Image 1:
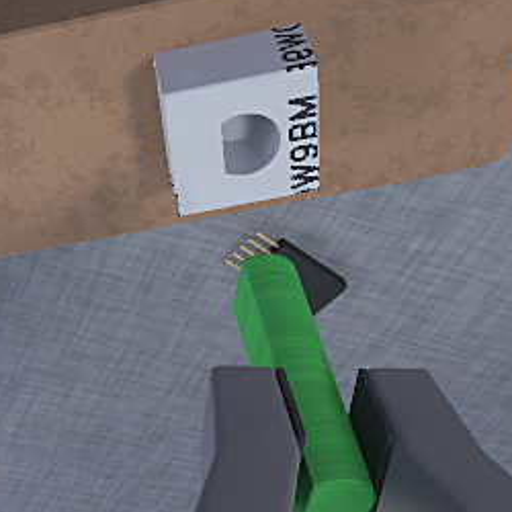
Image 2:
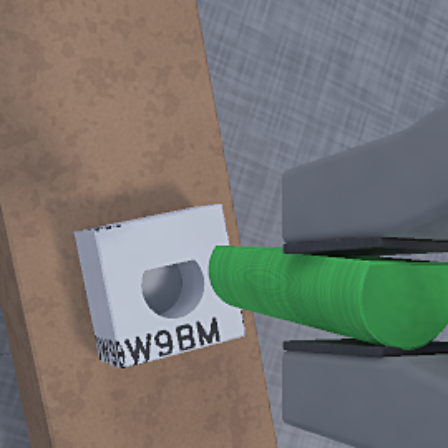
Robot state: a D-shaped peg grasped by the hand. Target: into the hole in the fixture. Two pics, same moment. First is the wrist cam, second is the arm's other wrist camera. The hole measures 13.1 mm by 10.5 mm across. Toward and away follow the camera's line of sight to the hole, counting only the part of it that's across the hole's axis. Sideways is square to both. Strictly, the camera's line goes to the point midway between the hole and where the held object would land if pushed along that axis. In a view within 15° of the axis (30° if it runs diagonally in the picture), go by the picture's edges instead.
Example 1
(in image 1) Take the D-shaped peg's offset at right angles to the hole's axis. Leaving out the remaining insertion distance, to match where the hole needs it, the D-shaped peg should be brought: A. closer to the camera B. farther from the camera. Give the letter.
A
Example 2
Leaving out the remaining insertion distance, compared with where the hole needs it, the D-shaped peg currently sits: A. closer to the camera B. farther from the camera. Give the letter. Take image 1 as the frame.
B
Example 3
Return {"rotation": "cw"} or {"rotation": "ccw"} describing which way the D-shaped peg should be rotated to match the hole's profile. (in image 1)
{"rotation": "ccw"}
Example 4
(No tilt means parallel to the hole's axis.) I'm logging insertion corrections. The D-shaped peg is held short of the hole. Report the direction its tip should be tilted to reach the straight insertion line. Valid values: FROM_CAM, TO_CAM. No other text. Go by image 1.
FROM_CAM
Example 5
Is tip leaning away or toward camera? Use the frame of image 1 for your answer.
toward
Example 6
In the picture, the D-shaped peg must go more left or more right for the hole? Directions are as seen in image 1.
More right
